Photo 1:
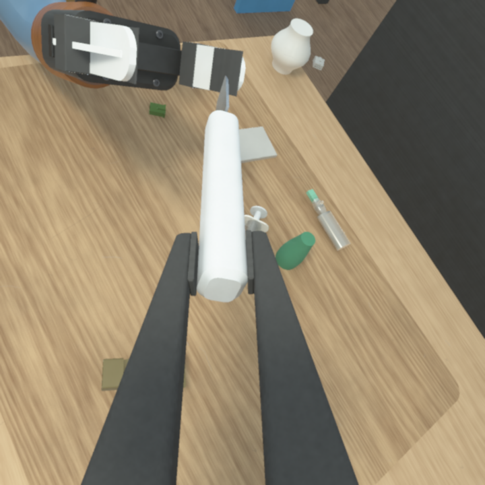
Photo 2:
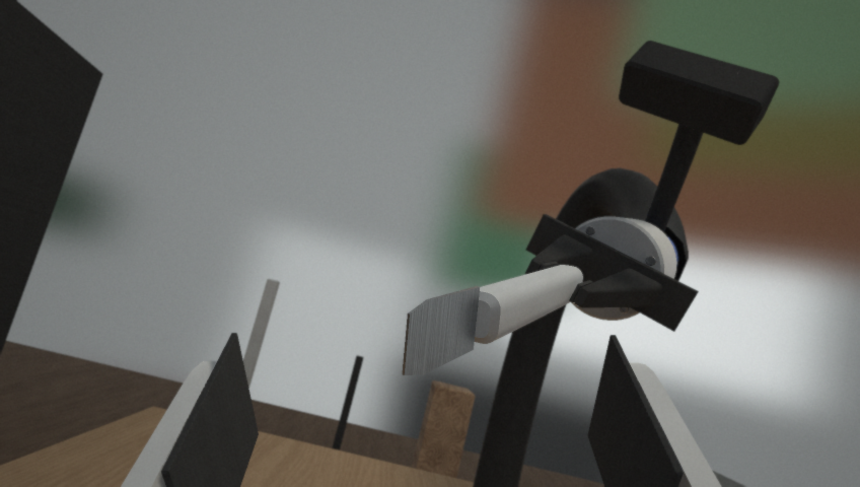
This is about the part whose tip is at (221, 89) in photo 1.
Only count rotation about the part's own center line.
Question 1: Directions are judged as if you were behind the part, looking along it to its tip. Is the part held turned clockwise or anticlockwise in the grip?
clockwise
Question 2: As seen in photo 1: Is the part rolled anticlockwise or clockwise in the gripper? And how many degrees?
clockwise, 20°
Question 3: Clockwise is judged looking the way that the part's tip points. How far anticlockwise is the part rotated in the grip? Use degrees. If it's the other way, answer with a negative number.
-20
